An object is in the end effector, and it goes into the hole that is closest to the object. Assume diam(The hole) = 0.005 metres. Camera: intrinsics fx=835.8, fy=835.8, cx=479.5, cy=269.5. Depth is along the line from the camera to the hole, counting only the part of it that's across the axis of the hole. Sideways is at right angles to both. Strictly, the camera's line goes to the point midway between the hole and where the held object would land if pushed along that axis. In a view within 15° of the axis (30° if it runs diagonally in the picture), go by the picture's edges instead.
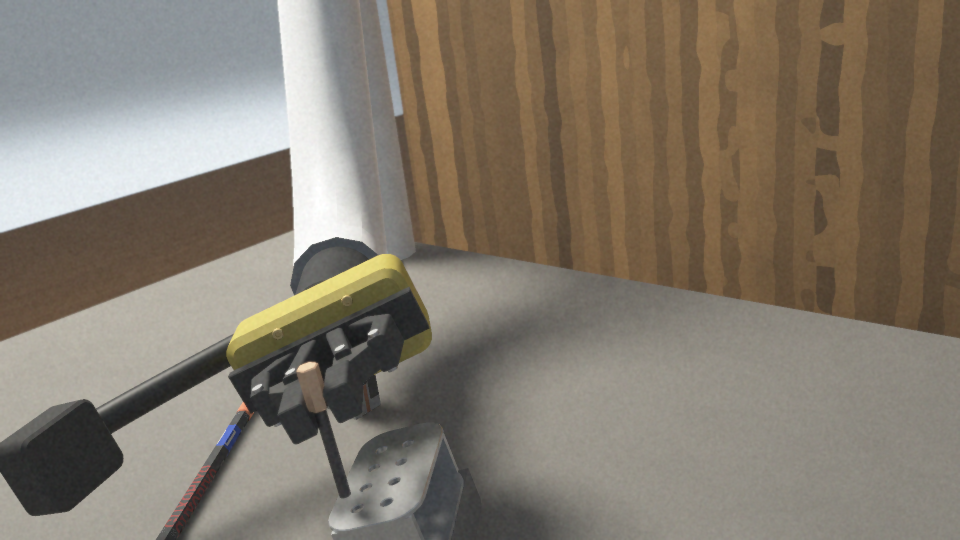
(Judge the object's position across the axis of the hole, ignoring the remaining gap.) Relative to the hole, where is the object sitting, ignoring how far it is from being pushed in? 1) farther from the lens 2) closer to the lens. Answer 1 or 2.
2

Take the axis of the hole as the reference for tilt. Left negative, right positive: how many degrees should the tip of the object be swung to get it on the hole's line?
7°

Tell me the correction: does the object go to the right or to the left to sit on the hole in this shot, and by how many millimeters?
To the right, 2 millimeters

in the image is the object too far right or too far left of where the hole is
too far left

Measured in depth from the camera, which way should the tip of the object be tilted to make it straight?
Toward the camera
